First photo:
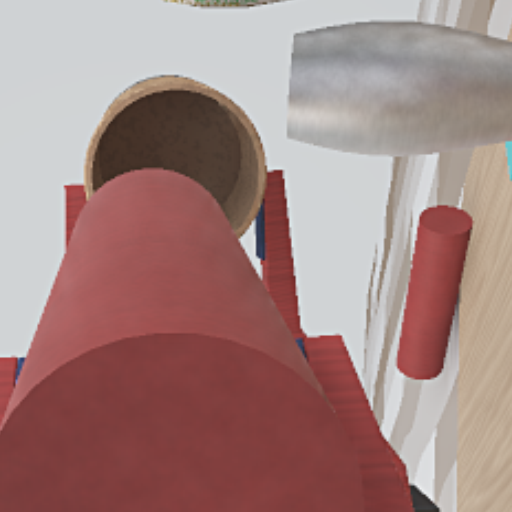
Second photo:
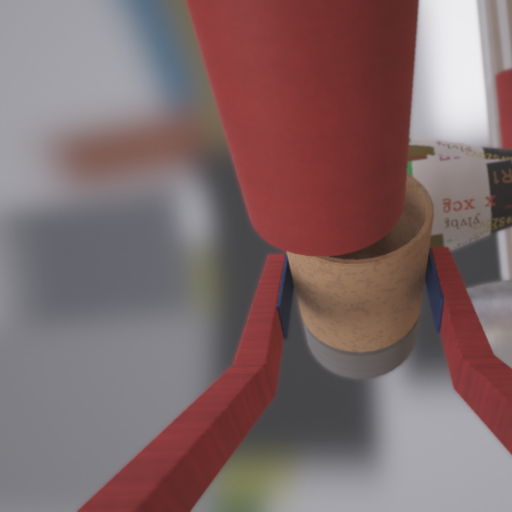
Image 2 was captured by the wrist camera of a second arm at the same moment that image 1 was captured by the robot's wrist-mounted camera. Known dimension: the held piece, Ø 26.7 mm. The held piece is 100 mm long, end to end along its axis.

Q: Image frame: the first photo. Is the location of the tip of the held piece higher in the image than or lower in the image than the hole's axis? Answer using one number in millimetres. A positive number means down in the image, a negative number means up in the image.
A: 10.7

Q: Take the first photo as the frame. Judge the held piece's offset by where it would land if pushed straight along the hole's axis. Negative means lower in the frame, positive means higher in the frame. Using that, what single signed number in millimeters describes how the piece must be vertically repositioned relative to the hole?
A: +10.7 mm

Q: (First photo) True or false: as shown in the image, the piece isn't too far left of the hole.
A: False

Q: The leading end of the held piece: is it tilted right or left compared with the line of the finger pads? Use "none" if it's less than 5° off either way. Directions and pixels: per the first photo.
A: none
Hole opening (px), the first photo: [175, 176]
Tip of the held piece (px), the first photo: [151, 249]
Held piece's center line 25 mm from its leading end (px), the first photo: [154, 282]
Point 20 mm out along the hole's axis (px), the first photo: [179, 192]
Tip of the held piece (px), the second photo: [326, 198]
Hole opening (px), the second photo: [355, 206]
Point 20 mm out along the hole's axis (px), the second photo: [352, 120]
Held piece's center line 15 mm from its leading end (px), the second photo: [318, 119]
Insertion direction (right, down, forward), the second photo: [0.05, 0.67, 0.74]
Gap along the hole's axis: 11.5 mm
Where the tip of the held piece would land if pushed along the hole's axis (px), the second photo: [331, 244]
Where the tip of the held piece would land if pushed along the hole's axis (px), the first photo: [151, 237]

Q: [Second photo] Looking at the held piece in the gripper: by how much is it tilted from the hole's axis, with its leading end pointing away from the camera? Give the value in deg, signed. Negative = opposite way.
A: -0.3

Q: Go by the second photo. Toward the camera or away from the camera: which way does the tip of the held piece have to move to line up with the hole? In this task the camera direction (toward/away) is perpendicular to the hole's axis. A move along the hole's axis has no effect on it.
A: Away
